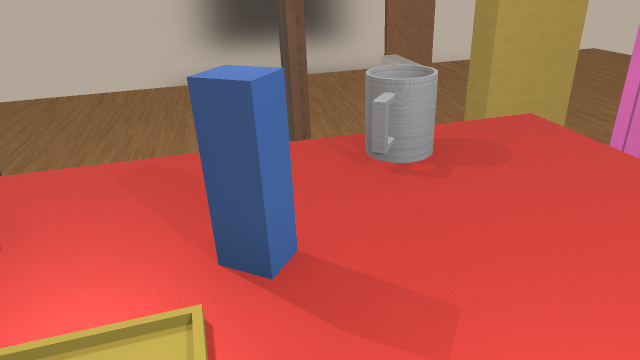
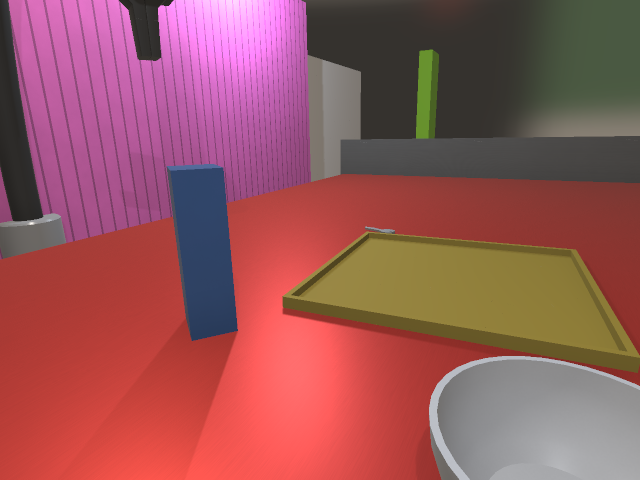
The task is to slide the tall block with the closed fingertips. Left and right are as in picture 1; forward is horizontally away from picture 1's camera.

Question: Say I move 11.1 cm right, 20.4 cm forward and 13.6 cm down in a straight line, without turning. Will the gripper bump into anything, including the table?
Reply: No
